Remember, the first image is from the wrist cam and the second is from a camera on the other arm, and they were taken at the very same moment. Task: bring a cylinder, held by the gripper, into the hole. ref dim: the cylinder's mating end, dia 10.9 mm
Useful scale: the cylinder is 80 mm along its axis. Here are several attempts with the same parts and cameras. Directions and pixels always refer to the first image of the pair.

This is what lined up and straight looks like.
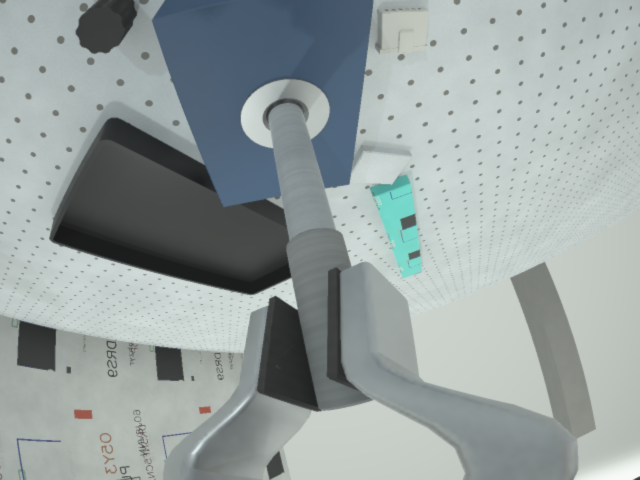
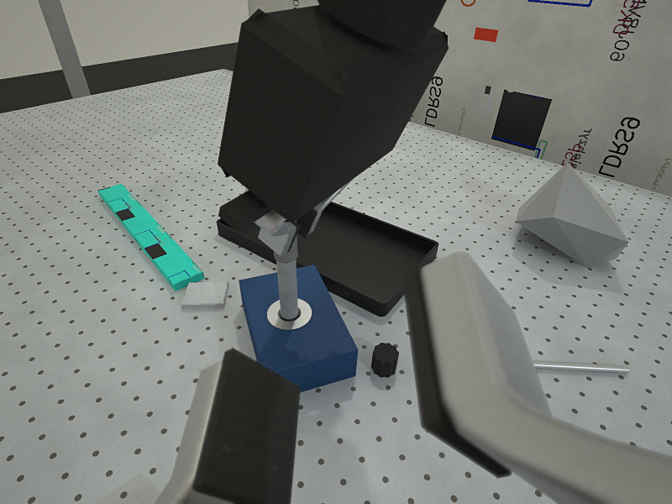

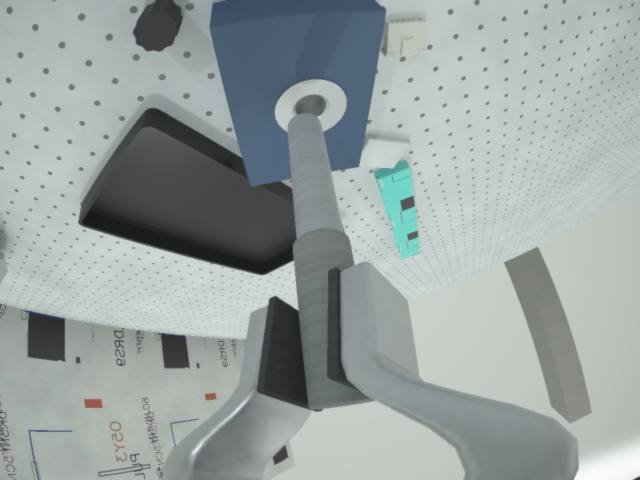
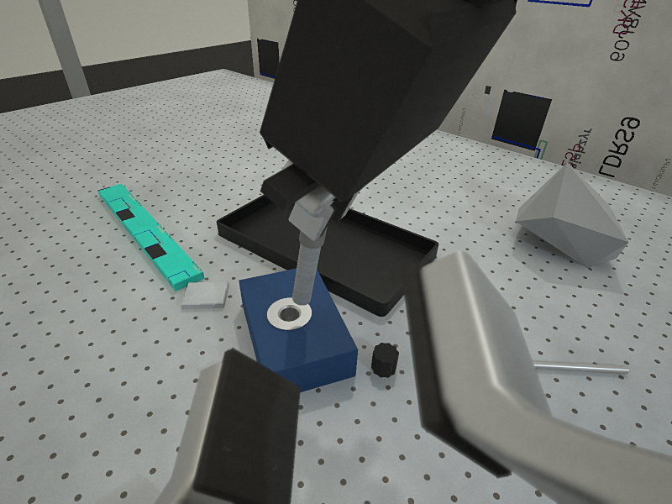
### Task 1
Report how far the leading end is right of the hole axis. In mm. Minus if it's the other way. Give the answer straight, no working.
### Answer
-4.2

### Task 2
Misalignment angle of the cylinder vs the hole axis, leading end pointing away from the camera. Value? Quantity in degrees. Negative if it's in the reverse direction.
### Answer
8

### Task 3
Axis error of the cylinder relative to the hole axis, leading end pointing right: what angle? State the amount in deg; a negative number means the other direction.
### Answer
5

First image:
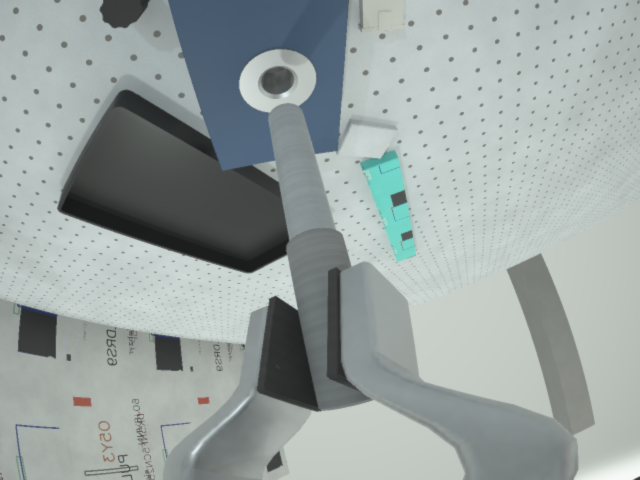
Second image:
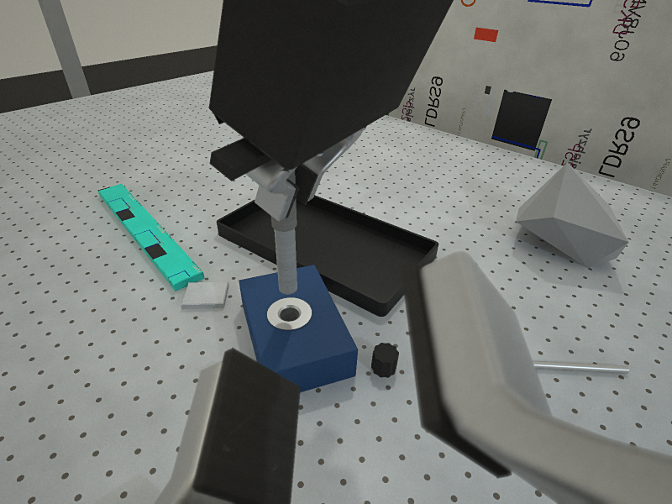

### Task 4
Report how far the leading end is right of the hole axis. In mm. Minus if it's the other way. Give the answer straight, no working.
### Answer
0.0

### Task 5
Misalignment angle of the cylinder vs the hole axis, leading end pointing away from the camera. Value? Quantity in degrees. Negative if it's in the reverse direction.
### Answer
0

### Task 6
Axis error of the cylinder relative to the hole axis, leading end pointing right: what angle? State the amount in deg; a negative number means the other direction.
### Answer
0
